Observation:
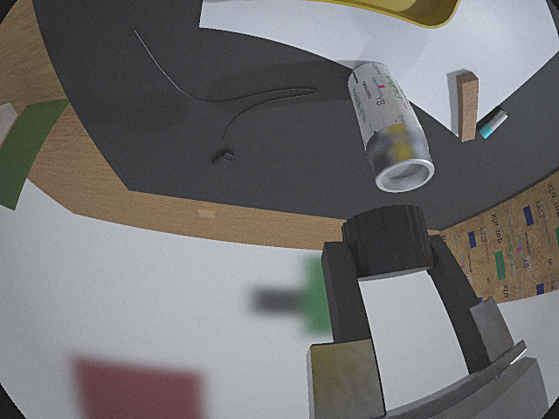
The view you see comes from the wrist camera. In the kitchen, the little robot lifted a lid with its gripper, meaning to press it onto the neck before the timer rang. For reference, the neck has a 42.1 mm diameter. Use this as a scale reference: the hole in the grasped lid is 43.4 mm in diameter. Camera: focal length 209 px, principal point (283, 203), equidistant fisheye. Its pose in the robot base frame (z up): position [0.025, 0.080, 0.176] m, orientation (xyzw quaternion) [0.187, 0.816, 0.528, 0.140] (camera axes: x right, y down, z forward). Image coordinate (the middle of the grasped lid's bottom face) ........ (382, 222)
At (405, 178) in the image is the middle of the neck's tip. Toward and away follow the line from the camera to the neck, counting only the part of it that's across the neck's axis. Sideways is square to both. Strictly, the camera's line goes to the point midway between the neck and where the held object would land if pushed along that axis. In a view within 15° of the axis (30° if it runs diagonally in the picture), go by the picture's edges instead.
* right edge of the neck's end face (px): (433, 172)
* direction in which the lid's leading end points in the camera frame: [-0.01, -0.90, 0.43]
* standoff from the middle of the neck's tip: 31.2 mm
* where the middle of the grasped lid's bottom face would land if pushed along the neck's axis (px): (374, 173)
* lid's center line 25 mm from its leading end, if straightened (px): (387, 268)
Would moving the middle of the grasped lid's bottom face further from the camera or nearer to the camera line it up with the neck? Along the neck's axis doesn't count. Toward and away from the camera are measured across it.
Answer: further
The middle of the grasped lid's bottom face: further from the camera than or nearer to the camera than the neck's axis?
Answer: nearer
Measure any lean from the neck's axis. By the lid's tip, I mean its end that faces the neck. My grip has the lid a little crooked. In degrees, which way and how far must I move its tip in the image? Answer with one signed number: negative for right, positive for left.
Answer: -2.7°
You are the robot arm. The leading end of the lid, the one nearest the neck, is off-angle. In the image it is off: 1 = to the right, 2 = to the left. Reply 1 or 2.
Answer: 2
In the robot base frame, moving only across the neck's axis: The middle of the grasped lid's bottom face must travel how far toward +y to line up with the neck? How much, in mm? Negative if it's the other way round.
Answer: +13.2
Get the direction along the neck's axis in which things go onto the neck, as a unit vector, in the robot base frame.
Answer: [0.00, 0.00, -1.00]
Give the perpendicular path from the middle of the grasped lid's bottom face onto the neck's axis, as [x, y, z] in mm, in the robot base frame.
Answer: [-20.7, 13.2, 0.0]
